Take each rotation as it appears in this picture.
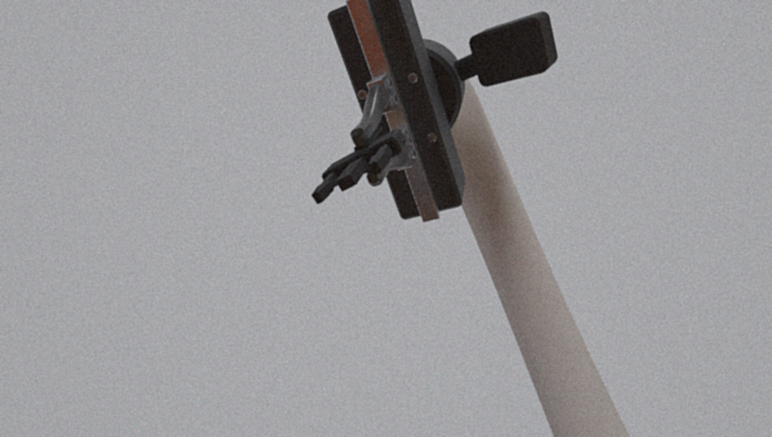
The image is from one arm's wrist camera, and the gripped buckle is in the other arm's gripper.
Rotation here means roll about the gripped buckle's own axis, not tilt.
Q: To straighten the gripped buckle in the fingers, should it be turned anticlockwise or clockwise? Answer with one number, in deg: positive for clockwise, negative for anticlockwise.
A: 11
